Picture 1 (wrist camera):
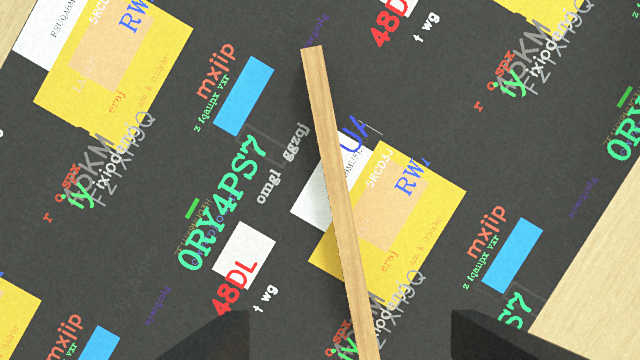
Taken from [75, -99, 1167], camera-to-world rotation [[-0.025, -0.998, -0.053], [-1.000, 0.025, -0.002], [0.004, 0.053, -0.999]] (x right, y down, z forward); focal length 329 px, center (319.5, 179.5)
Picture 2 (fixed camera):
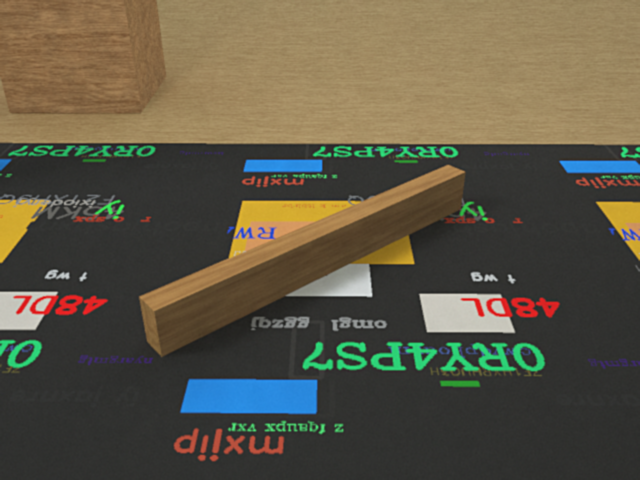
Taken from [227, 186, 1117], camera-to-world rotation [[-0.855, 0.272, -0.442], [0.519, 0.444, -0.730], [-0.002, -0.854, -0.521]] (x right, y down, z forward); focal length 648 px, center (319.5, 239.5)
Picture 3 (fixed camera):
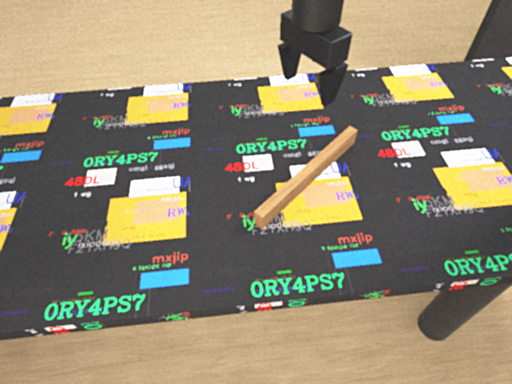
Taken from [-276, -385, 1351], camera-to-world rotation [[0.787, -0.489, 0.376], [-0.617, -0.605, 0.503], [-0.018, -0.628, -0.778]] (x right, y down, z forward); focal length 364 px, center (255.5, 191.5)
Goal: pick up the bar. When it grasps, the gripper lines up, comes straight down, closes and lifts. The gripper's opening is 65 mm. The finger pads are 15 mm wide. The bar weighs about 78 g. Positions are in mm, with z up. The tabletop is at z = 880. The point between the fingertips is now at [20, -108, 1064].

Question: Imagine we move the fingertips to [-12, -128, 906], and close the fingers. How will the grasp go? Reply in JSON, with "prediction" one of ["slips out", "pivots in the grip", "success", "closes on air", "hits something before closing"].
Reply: {"prediction": "success"}

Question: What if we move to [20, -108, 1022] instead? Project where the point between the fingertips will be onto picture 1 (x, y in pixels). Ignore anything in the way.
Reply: [341, 284]

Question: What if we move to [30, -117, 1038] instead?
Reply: [366, 273]
